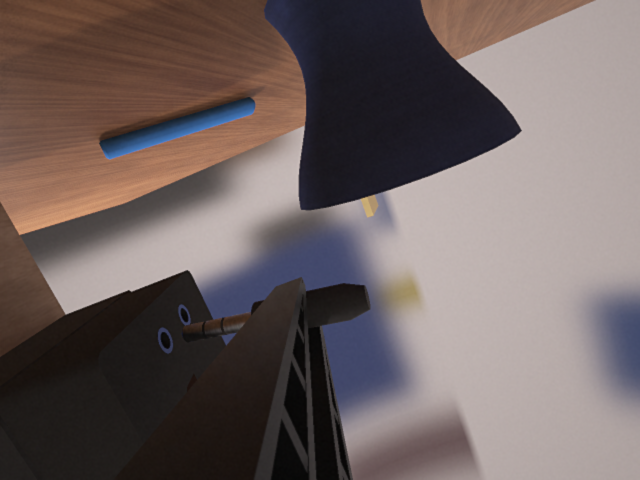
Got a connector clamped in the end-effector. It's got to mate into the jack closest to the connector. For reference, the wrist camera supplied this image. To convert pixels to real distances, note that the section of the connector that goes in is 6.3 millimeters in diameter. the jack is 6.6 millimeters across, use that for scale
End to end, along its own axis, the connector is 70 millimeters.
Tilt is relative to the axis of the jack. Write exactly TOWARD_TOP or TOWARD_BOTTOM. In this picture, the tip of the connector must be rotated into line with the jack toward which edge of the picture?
TOWARD_BOTTOM
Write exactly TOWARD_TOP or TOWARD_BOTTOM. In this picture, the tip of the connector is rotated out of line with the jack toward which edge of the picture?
TOWARD_TOP
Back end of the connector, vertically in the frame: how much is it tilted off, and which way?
8°, down
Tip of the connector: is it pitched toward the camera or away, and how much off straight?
Away, 10°
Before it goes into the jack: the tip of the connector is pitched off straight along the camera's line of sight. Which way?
Away from the lens
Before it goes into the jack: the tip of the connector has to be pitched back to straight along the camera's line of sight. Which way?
Toward the lens
